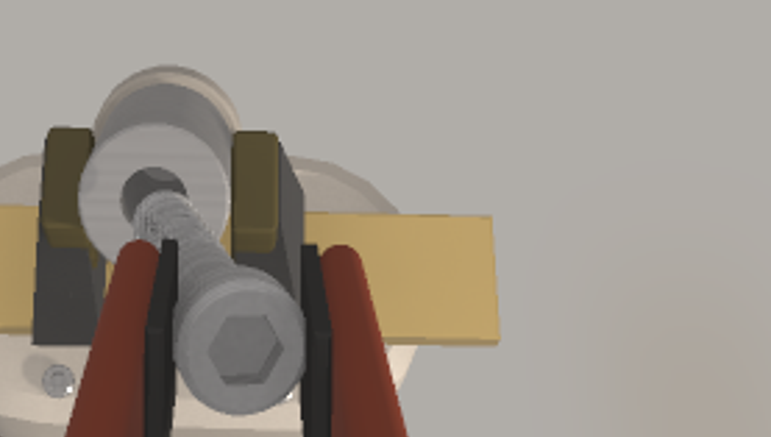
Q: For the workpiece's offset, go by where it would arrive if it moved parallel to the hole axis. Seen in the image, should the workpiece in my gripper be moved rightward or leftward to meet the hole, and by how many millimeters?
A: Leftward, 1.7 mm

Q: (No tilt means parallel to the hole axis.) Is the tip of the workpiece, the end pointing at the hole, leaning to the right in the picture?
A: No

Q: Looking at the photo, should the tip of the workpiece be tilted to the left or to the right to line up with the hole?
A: To the right.

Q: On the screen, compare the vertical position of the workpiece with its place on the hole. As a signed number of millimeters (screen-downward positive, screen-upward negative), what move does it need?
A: -0.7 mm

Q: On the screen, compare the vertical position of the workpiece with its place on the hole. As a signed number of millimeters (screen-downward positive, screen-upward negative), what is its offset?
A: +0.7 mm
